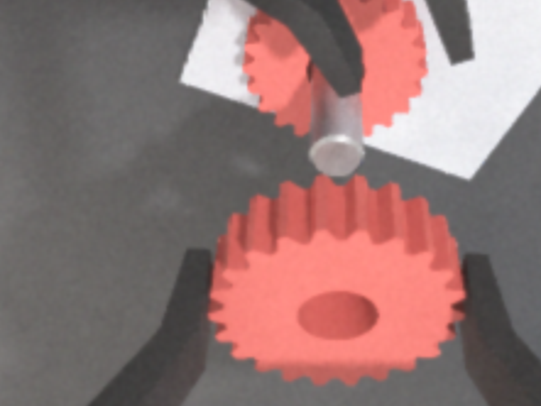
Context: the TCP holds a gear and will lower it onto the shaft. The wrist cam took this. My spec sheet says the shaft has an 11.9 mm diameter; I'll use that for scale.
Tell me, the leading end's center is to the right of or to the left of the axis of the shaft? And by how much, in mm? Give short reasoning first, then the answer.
Leading end at (337, 261), shaft at (336, 159)
Gap along the axis ≈ 28.1 mm
Pushed straight on, it lands at (336, 162)
Its miss has a component of 0.7 px to the left
Scale that way ≈ 4.63 px/mm
Offset = 0.7 / 4.63 = 0.2 mm
Answer: left, 0.2 mm
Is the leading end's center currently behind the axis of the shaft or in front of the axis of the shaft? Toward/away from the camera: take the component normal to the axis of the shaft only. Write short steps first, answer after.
Leading end at (337, 261), shaft at (336, 159)
Gap along the axis ≈ 28.1 mm
Pushed straight on, it lands at (336, 162)
Its miss has a component of 3.7 px away from the viewer
Scale that way ≈ 3.44 px/mm
Offset = 3.7 / 3.44 = 1.1 mm
Answer: behind
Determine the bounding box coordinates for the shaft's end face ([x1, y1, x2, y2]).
[313, 141, 360, 176]
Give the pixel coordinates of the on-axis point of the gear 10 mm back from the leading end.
(337, 304)
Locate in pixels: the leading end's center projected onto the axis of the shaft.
(337, 258)
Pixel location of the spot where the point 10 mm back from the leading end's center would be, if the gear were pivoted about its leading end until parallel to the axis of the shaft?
(337, 304)
